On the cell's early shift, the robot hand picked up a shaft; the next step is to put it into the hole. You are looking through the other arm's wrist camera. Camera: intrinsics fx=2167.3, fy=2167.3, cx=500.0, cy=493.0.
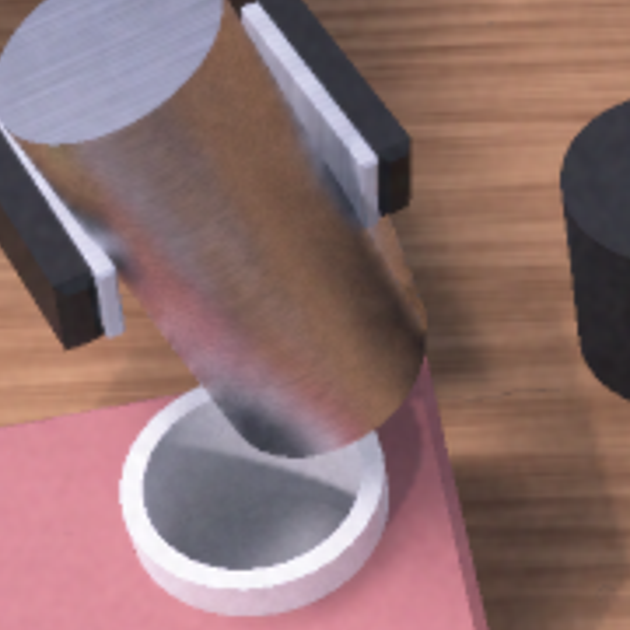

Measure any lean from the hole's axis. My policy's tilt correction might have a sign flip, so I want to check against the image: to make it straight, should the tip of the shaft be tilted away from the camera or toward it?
The tip should be tilted away from the camera.

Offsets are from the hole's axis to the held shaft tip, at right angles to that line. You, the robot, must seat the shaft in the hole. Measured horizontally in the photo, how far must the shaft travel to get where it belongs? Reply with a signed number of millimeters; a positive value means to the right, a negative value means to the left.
-11.9 mm

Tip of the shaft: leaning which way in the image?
Right

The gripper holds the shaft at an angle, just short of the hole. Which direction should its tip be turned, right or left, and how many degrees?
Left, 16 degrees

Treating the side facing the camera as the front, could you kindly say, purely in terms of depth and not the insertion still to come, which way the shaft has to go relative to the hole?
Toward the front

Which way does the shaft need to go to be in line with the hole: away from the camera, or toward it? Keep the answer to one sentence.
It needs to go toward the camera.
